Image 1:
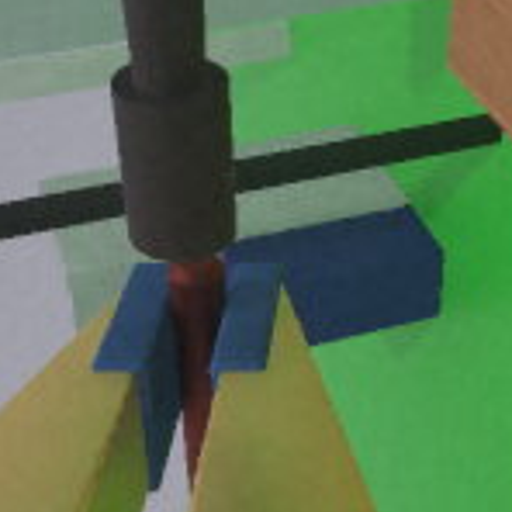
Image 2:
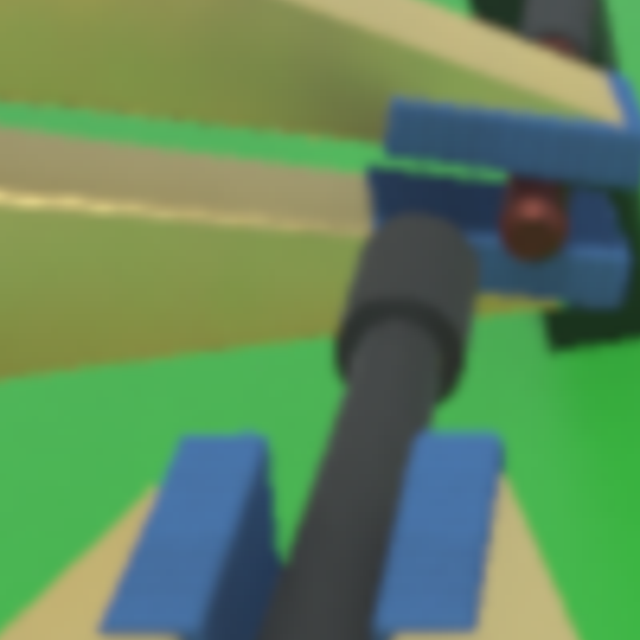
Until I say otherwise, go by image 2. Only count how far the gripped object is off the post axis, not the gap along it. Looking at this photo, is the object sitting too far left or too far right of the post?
It's sitting too far left.
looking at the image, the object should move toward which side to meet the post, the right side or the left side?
the right side
